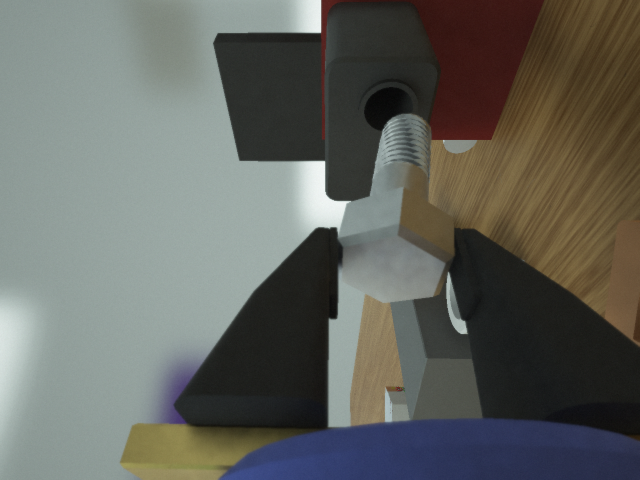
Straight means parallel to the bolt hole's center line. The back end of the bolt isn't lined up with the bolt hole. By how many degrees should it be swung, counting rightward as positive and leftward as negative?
+10.1°
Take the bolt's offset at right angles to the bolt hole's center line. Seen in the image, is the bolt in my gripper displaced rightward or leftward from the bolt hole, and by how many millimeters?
Rightward, 4 mm
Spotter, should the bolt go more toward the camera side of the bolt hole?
Yes
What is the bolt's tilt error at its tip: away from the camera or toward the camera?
The tip is off by 3.7° away from the camera.
